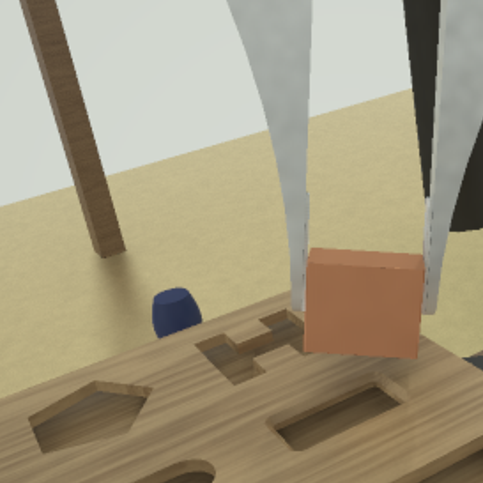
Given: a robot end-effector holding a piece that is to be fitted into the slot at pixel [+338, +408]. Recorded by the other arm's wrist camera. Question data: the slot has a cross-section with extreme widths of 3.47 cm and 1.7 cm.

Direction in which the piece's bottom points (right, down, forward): [-0.06, 0.95, 0.32]
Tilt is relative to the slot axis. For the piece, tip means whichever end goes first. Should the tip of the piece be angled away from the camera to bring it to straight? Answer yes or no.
yes
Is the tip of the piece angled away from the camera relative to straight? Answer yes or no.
no
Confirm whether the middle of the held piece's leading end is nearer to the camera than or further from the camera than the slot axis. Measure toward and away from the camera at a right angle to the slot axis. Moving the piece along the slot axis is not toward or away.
Further
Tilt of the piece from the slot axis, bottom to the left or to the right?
Left
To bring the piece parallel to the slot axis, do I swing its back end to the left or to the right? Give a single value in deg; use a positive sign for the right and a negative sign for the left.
-12
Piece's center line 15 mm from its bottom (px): (363, 297)
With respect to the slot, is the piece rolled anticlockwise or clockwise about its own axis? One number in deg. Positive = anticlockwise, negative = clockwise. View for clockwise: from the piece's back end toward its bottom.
-32
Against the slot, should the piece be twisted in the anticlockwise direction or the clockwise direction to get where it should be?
anticlockwise
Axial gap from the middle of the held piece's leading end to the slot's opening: 0.009 m
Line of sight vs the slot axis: 57°
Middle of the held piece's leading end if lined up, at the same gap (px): (333, 381)
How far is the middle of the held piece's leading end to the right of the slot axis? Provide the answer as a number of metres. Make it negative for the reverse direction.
0.009
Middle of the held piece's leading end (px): (360, 345)
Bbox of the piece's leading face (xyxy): [302, 331, 417, 359]
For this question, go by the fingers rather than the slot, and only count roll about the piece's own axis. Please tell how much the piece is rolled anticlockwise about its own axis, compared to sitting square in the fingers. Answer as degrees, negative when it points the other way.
-6
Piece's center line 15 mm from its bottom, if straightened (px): (353, 299)
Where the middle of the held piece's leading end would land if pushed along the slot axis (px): (364, 371)
